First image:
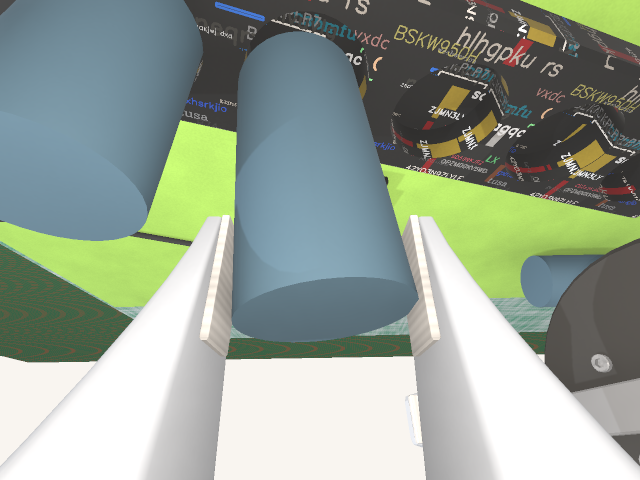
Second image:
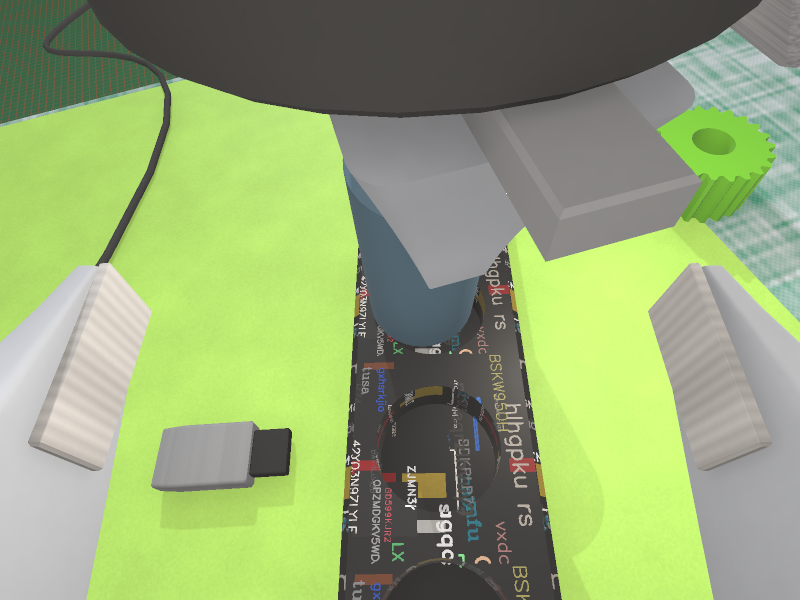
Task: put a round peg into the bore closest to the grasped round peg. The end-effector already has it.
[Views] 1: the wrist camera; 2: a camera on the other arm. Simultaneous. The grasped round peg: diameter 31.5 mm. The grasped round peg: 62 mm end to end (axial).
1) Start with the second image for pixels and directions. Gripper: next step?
Tilt the round peg's back end 6° further from the camera, pivoting on its tip. Shift the round peg 0.0031 m to the right and 0.0016 m nearer to the camera. Then guide it straight in.
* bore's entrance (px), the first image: [306, 80]
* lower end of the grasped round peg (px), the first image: [298, 93]
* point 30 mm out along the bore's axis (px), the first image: [303, 162]
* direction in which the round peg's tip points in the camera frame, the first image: [-0.11, -0.85, 0.52]
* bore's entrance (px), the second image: [431, 306]
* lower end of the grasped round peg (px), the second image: [421, 298]
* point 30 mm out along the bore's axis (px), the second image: [431, 245]
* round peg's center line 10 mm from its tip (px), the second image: [421, 283]
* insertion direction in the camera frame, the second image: [0.06, 0.53, 0.84]
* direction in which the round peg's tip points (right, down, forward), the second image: [0.03, 0.44, 0.90]
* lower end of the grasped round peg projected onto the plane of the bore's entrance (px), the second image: [421, 302]
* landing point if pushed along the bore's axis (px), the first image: [298, 89]
